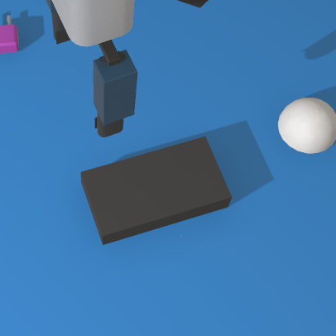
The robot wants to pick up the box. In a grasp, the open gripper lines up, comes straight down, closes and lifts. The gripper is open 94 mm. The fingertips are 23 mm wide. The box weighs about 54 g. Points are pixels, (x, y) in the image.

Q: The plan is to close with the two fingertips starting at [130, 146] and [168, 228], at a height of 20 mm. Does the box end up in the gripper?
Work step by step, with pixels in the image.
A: Way in: clear.
The fingers overlap it by 4 mm from their tips.
Width at the pads: 70 mm
Once gripped, the pads press on it head-on.
Weight: about 54 g
Center of mass: [154, 189], 6 mm horizontally from the middle of where it's gripped
The pads can hold that.
Answer: Yes
